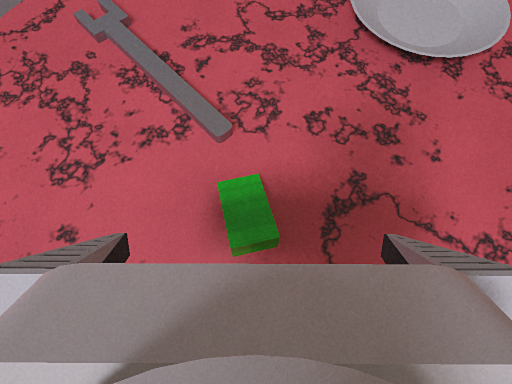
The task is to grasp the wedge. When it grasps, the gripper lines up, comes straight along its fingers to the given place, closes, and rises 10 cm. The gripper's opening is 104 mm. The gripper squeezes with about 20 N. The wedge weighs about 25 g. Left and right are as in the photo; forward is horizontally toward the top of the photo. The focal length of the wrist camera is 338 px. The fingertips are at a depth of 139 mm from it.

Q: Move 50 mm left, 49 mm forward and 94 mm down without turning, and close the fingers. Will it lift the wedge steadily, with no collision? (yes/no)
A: no

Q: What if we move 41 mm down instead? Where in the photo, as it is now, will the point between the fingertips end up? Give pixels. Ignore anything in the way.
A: [255, 266]

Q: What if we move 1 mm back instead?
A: [255, 247]

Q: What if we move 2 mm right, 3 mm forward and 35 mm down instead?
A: [258, 258]

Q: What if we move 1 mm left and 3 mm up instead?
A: [252, 242]
